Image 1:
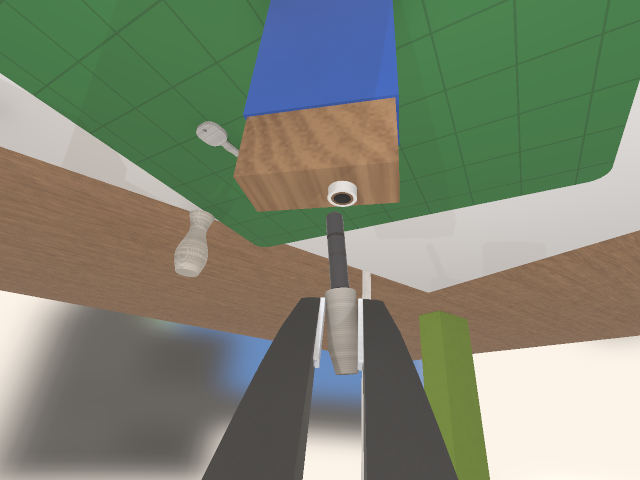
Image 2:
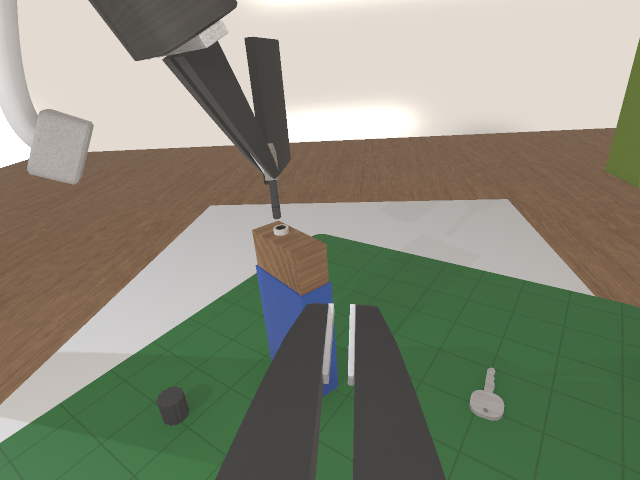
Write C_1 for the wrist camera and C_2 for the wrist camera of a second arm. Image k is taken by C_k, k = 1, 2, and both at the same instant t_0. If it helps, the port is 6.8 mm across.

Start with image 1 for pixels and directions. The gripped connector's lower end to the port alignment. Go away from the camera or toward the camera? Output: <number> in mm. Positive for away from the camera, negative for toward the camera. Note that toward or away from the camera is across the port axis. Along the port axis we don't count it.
2.9
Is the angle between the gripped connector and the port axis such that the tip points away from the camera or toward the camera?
Toward
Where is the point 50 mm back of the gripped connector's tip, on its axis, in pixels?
x=345, y=354
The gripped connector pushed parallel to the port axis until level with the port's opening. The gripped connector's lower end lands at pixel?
x=335, y=194
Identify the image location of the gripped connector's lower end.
x=334, y=214
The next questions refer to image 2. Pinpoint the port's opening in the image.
x=280, y=227
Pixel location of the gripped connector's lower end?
x=277, y=218
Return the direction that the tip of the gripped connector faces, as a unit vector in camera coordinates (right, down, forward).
[0.09, 0.94, 0.32]
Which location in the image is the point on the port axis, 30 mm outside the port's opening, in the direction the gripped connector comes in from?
x=276, y=190
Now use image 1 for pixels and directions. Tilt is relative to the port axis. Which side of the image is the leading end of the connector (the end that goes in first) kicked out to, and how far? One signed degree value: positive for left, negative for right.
6.7°
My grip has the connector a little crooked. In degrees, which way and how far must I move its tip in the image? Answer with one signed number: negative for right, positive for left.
-6.7°
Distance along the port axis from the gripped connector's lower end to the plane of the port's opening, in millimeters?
9.4 mm
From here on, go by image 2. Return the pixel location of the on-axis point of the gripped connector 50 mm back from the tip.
x=268, y=151
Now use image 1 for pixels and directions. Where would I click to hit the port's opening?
x=342, y=198
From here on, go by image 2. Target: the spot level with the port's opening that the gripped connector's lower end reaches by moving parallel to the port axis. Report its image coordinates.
x=278, y=229
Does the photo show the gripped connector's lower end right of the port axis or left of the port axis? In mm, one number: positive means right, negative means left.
-1.8
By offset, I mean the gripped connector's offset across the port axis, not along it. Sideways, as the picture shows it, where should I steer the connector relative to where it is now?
Further right
